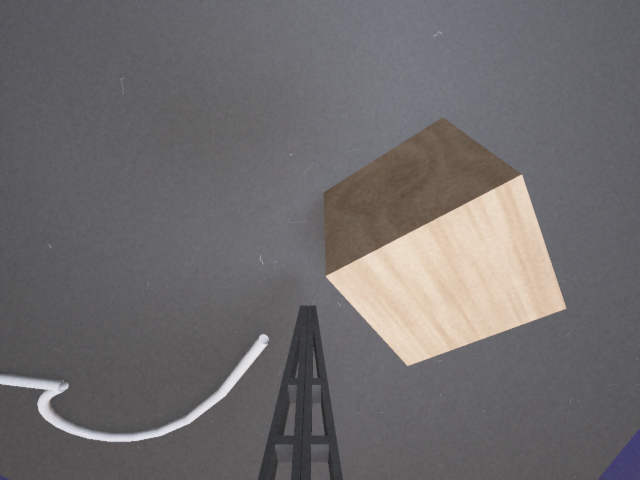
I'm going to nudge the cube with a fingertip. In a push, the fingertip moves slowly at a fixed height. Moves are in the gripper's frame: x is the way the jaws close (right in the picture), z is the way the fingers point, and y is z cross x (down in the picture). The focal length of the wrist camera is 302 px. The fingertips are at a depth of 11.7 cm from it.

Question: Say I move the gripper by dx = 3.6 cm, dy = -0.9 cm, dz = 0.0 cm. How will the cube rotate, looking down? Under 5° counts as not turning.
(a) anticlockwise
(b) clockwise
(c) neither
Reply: a
